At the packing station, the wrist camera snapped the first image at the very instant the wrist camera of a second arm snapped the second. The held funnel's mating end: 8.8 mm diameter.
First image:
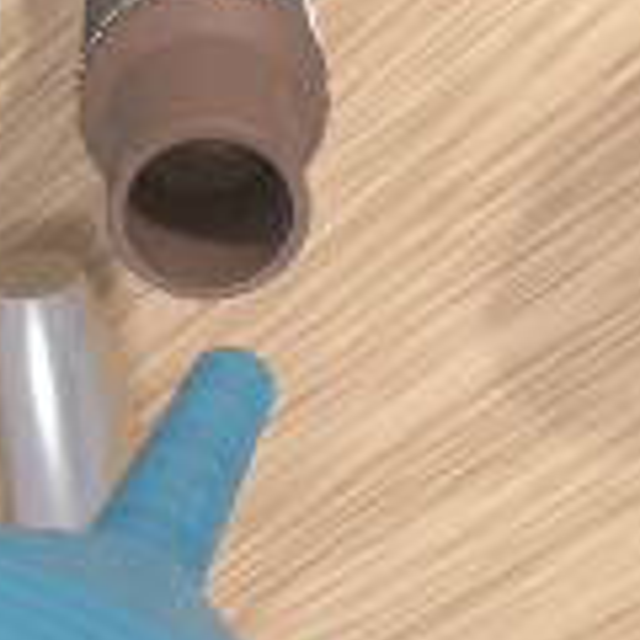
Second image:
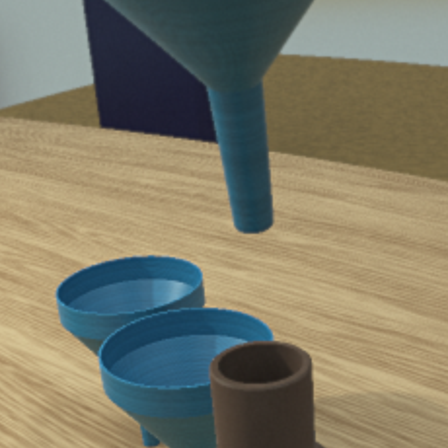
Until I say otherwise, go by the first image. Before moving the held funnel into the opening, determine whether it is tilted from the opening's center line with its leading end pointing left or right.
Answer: Right
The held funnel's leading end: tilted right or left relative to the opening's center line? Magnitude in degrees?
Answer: Right, 16°
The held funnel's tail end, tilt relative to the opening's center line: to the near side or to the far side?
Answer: Near side
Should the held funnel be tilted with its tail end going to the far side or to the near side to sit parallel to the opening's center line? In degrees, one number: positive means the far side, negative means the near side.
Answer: +5
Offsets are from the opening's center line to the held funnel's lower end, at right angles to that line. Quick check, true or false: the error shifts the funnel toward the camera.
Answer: False
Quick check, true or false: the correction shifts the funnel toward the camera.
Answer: True
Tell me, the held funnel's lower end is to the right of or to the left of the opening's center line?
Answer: Right
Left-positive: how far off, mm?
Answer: -1.2 mm
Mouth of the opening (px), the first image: (207, 214)
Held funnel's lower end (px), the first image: (232, 384)
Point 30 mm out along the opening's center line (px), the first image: (217, 396)
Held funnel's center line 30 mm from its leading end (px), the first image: (118, 610)
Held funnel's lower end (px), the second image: (253, 222)
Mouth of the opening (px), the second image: (260, 362)
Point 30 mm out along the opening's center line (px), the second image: (247, 208)
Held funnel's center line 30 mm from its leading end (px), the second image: (232, 66)
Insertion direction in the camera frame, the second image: [0.11, 0.89, 0.44]
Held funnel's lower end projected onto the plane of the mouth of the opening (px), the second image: (264, 359)
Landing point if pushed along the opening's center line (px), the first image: (221, 223)
